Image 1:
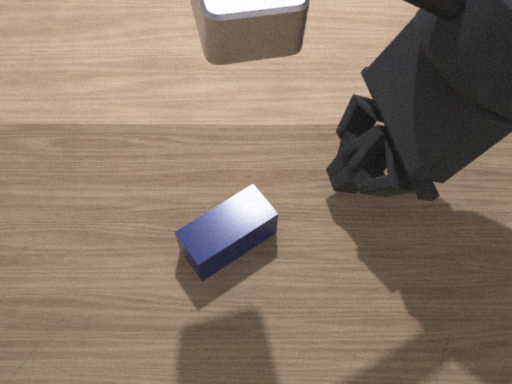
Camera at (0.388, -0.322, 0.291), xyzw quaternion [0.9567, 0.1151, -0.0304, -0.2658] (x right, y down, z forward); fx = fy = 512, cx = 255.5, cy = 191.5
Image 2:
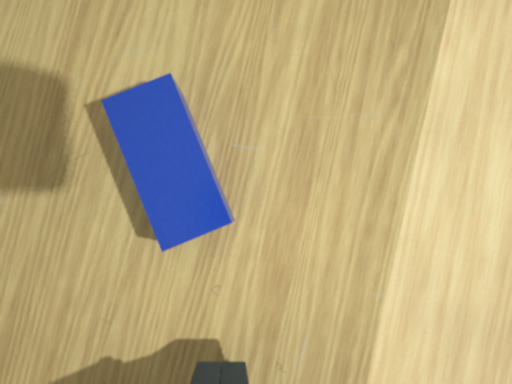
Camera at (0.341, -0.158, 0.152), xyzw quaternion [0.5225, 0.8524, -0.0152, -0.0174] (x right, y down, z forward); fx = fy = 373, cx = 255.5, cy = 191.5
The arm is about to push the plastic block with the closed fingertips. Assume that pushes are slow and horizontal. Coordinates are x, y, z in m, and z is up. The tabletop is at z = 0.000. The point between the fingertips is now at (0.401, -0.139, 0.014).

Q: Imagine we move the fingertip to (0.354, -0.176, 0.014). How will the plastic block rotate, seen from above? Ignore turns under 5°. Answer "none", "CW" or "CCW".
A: none

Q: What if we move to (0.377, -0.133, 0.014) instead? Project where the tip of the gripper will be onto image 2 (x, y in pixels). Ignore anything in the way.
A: (266, 328)
